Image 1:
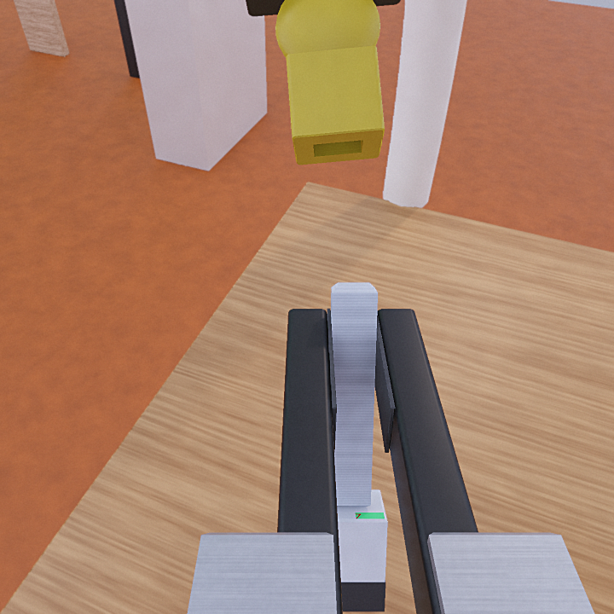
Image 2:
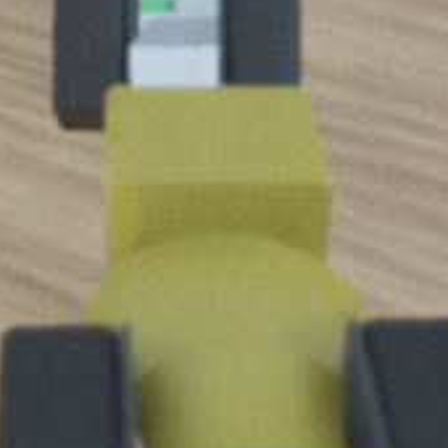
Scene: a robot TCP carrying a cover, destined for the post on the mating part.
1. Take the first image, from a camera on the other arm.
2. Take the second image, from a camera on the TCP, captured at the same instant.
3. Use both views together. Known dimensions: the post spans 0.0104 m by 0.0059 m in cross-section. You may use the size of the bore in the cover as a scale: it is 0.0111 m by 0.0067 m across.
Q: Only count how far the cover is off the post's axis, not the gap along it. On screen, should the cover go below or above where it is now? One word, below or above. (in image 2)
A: above
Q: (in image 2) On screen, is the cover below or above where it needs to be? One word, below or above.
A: below
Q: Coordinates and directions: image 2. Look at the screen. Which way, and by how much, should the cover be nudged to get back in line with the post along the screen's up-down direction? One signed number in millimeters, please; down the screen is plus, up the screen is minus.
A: -5 mm
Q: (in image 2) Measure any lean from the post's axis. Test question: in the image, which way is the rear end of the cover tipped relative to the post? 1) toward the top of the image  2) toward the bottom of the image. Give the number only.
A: 2
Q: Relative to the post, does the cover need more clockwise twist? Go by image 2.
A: No.
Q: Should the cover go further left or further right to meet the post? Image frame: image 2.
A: left
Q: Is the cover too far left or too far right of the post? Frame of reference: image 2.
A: right
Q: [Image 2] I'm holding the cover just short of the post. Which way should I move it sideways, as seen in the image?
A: Left.
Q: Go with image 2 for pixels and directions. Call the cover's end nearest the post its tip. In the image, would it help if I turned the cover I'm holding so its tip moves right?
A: Yes
